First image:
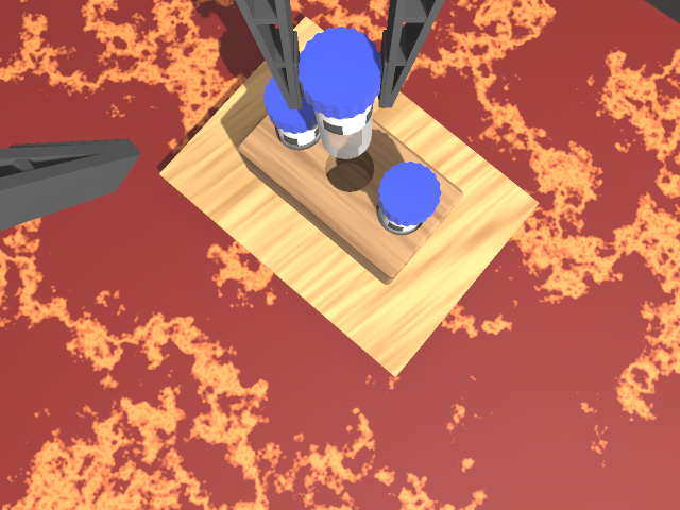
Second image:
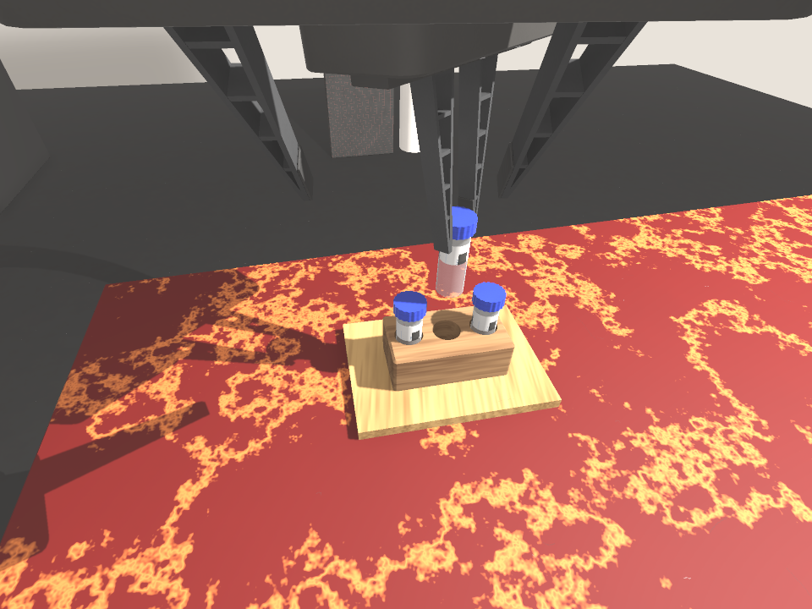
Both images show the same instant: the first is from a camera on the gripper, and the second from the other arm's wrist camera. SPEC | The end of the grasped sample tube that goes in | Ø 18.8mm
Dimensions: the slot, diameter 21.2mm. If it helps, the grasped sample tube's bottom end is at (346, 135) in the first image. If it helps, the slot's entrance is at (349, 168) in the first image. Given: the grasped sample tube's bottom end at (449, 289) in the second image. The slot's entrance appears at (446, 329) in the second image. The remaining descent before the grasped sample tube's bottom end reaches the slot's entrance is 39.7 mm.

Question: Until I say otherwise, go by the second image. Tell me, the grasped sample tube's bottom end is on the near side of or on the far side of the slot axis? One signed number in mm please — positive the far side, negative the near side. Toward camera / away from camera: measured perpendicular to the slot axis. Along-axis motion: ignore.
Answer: -1.5
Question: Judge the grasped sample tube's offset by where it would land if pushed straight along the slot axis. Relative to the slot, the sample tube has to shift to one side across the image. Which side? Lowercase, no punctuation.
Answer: right
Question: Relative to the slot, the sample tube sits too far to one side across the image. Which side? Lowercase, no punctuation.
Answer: left
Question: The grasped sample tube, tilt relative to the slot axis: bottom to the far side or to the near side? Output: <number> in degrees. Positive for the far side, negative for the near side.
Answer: 3
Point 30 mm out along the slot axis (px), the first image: (351, 145)
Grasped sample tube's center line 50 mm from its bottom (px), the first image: (341, 78)
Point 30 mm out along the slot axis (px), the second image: (450, 299)
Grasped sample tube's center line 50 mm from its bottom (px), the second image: (456, 227)
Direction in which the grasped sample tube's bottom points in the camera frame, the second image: [-0.02, 0.73, 0.69]
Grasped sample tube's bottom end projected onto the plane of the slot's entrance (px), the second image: (444, 331)
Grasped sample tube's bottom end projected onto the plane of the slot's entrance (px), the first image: (345, 167)
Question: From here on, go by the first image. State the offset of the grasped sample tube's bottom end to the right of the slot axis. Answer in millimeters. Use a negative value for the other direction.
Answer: -2.0
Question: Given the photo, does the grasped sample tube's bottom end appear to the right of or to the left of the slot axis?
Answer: Left
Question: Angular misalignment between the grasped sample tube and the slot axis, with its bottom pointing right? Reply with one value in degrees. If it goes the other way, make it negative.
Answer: 2
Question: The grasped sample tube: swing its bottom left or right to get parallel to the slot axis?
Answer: Left
